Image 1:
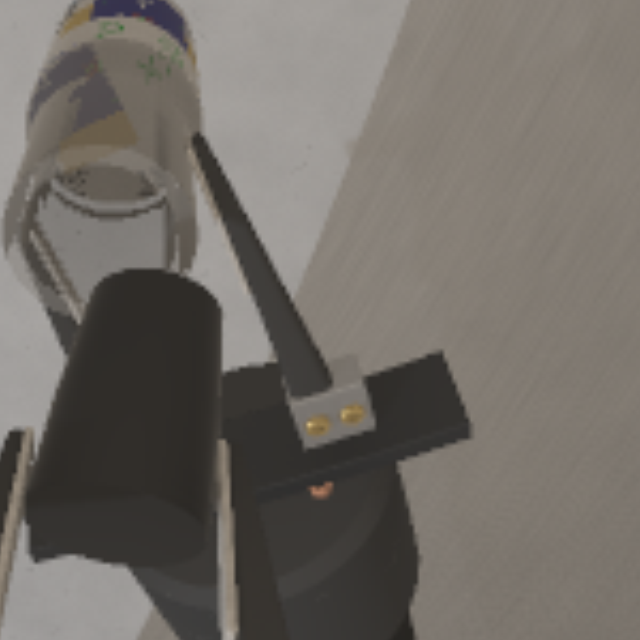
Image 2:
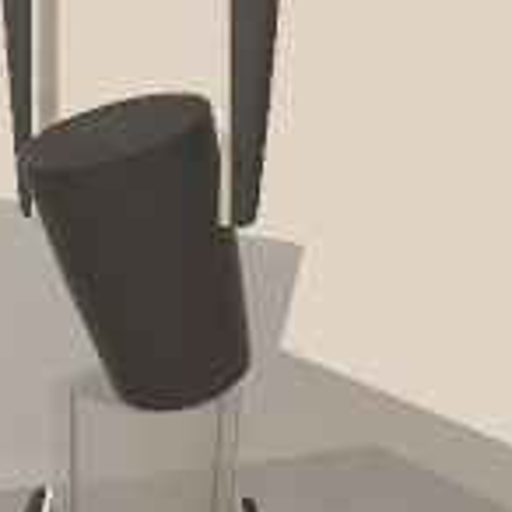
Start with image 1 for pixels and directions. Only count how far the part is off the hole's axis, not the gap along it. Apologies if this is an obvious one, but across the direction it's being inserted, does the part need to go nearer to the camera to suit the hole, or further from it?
nearer

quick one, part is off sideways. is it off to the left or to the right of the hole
to the right

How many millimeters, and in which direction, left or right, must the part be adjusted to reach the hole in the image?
9.8 mm, left

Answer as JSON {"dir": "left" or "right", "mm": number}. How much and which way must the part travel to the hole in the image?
{"dir": "left", "mm": 9.8}

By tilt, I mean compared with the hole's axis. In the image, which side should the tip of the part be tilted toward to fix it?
Left

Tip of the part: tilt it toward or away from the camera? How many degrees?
Away, 23°

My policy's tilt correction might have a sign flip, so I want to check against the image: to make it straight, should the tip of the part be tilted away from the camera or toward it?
The tip should be tilted away from the camera.

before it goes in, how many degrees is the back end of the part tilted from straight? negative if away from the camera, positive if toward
-23°
